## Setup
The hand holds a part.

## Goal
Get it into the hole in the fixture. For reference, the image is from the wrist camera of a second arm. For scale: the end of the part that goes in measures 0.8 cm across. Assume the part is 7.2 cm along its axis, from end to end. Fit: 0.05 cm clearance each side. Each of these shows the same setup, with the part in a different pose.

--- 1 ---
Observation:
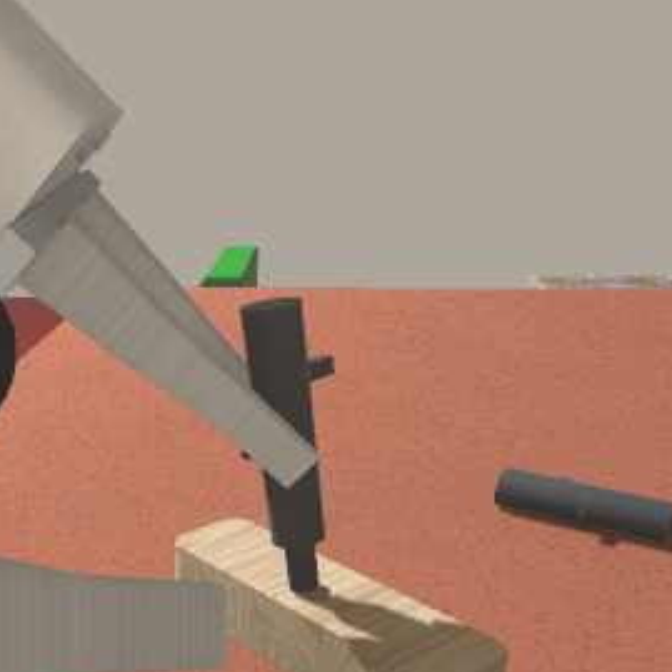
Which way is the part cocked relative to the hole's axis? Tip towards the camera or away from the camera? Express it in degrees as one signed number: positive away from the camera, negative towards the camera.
-2
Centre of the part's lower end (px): (304, 586)
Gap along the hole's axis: 1.6 mm

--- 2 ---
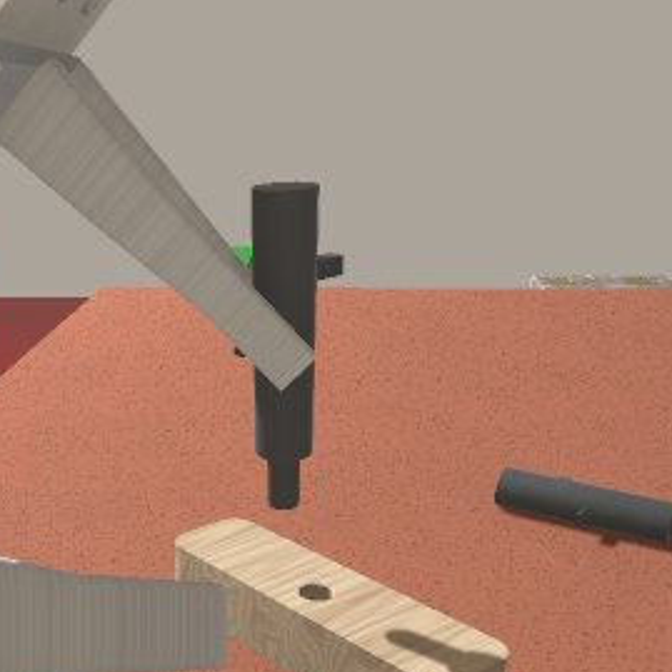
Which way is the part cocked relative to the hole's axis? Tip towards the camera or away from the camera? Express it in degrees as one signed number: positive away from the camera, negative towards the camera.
2
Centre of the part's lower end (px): (283, 503)
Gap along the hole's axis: 25.2 mm

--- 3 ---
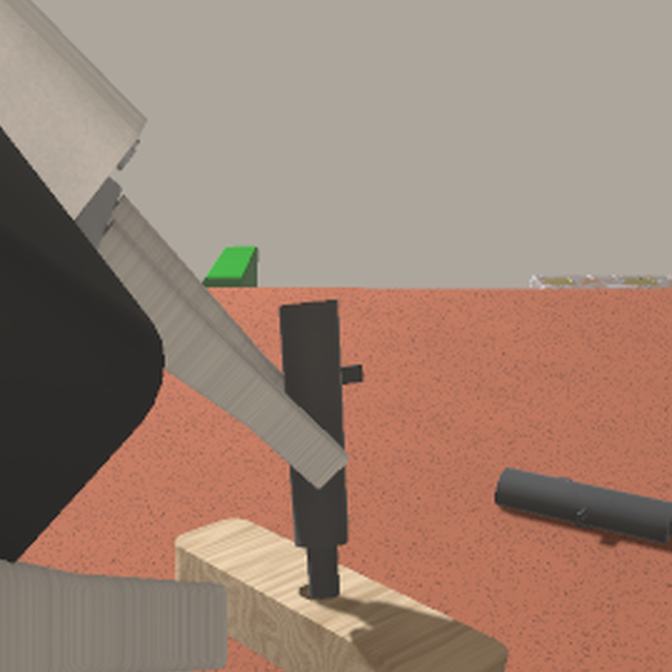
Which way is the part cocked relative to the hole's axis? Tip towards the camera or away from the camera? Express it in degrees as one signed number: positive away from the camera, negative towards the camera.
-14
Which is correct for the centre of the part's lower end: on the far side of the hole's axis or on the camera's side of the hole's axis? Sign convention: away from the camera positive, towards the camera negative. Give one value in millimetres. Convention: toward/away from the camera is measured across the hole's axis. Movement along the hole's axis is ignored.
-3.4
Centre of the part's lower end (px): (324, 594)
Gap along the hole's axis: 1.1 mm

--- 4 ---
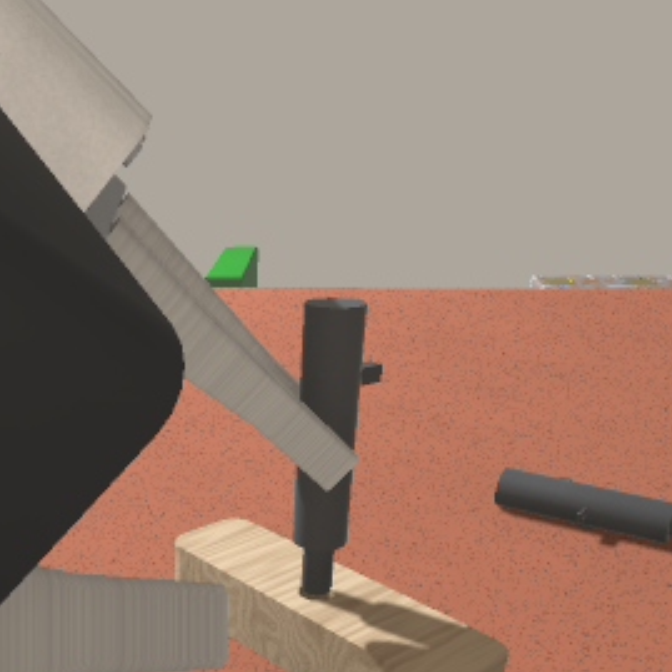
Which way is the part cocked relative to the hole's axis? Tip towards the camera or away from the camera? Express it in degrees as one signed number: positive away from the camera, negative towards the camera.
-2
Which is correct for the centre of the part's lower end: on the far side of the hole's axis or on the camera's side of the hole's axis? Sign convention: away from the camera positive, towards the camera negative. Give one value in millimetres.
-0.1
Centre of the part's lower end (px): (316, 588)
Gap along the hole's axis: 1.0 mm

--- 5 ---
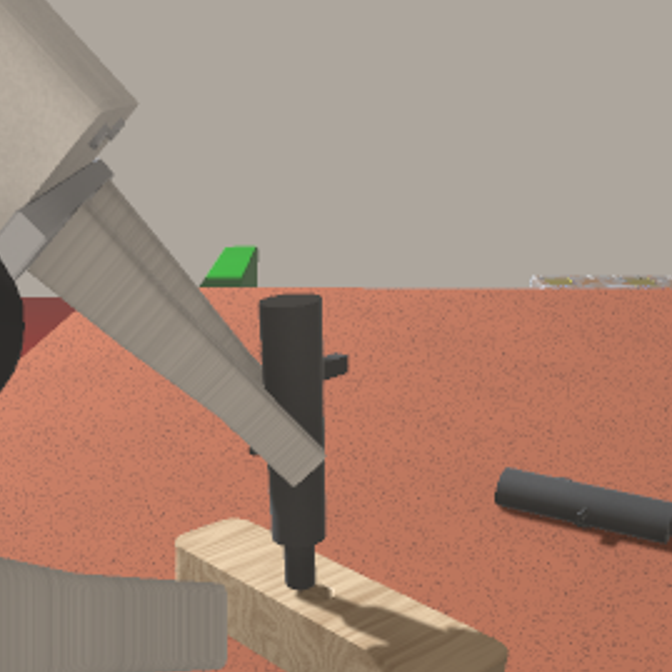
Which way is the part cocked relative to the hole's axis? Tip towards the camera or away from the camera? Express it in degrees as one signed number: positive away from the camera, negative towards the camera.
1
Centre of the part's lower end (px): (300, 583)
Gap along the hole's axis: 2.4 mm

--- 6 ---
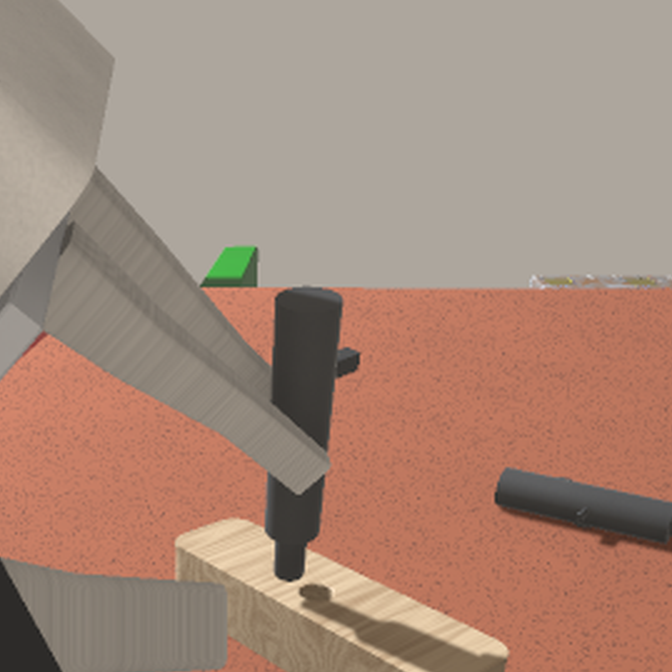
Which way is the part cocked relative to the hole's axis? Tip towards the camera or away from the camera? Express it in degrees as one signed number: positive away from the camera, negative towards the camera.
10
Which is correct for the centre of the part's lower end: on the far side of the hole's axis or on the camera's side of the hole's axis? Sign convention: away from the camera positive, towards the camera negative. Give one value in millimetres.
-1.3
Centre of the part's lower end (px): (288, 572)
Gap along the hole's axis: 6.1 mm

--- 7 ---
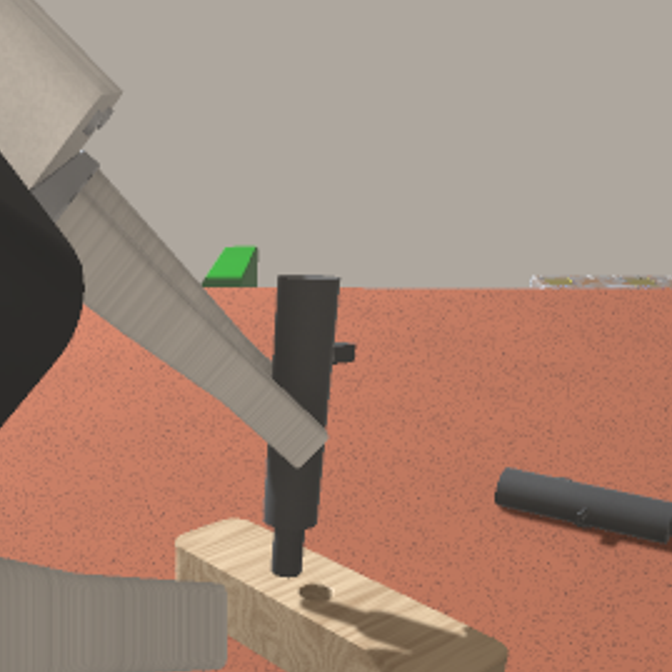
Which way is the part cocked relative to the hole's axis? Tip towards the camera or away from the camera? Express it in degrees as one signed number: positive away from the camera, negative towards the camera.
-6
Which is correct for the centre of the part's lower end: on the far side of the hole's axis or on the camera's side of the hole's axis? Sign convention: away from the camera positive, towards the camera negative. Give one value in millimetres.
-1.5
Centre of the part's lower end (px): (286, 572)
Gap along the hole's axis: 6.4 mm

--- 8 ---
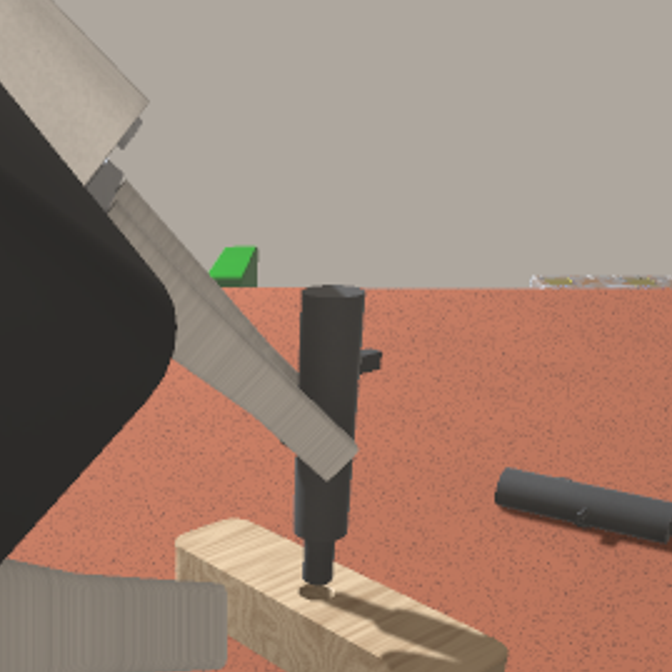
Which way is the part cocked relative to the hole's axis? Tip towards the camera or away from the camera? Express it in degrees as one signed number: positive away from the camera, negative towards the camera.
0
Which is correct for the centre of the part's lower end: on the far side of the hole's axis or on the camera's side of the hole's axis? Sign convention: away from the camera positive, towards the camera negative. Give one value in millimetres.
0.0
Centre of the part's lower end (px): (317, 578)
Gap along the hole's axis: 4.0 mm
